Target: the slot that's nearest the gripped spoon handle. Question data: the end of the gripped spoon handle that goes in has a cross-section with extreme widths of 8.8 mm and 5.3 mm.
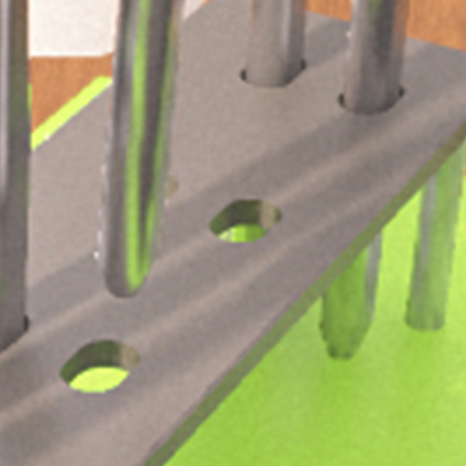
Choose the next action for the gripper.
Twist the gripped spoon handle 10° clockwise, as seen from its top. Move the gripped spoon handle 2.2 mm to the left and 1.0 mm away from the viewer. Then push it straight in.
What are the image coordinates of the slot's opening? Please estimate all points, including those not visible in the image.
(99, 365)
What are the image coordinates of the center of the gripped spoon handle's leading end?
(126, 284)
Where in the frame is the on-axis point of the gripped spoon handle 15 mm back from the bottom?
(138, 150)
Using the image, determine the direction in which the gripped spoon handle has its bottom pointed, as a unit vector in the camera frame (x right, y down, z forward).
[-0.04, 0.79, 0.61]
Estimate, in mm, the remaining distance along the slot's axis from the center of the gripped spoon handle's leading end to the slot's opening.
10.2 mm
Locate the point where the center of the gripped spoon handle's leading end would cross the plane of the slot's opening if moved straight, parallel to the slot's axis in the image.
(121, 371)
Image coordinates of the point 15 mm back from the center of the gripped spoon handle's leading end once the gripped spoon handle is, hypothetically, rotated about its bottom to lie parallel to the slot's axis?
(134, 148)
